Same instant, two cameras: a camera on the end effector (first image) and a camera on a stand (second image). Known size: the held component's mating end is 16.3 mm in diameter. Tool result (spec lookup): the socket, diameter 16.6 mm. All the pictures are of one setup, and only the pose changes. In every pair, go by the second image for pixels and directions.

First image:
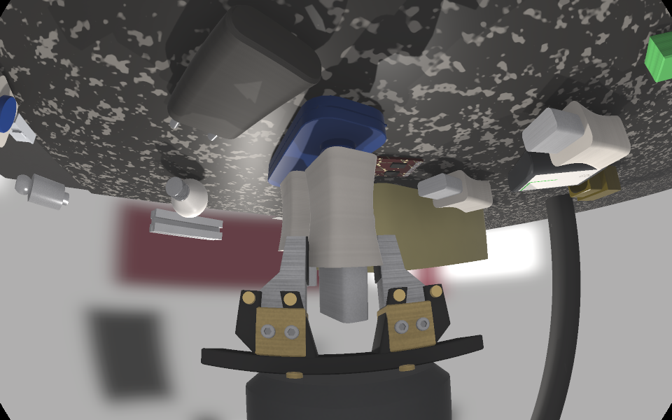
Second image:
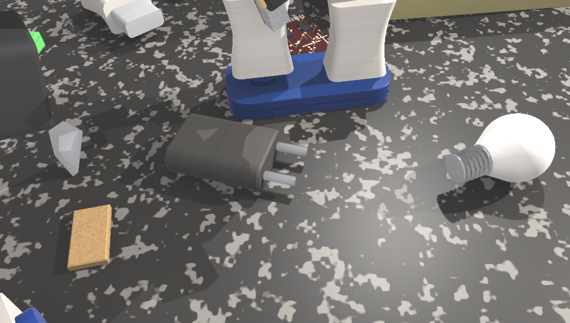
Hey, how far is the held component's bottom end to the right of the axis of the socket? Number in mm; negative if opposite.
0.0

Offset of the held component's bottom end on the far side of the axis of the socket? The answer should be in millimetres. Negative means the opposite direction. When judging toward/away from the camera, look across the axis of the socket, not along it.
0.0
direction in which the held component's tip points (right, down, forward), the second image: [0.04, 0.67, 0.74]

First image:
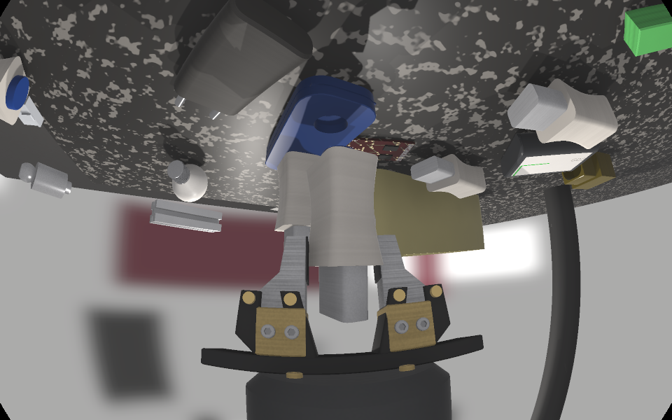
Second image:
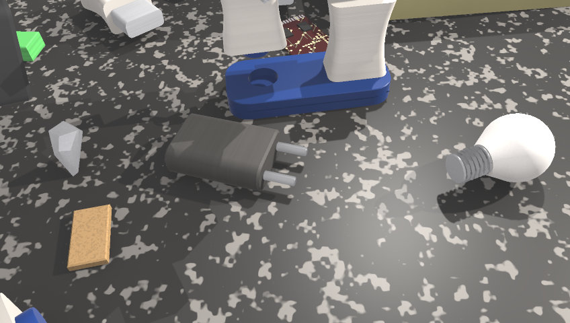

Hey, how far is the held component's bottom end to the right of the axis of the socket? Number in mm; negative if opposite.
-2.7

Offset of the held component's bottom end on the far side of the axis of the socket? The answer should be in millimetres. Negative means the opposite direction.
2.9
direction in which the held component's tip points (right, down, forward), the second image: [0.05, 0.65, 0.75]

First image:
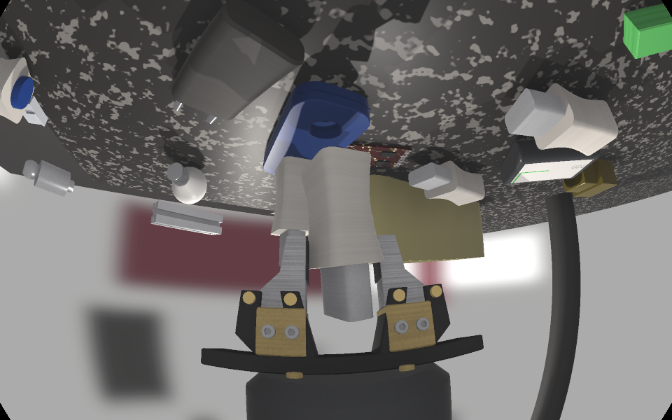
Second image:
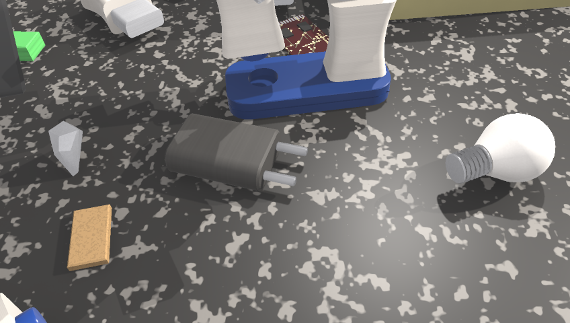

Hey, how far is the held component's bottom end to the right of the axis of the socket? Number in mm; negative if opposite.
-3.5

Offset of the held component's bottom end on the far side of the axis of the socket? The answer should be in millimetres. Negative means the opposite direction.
2.1
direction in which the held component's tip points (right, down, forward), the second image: [0.10, 0.72, 0.69]
